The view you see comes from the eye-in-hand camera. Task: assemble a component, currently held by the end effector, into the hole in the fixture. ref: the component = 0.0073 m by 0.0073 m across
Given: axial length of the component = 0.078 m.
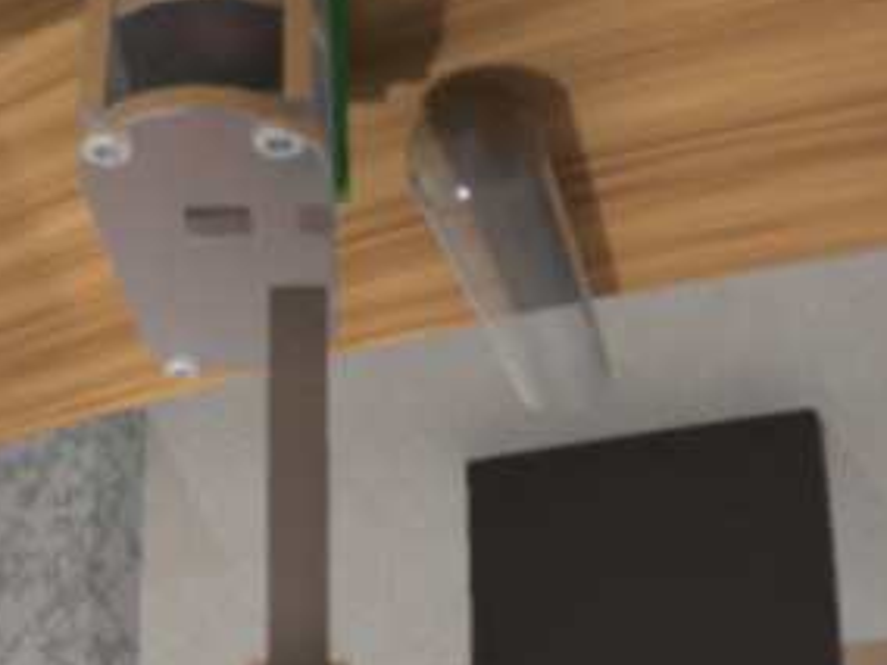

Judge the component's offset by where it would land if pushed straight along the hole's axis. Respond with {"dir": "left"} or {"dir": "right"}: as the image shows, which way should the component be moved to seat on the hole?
{"dir": "left"}
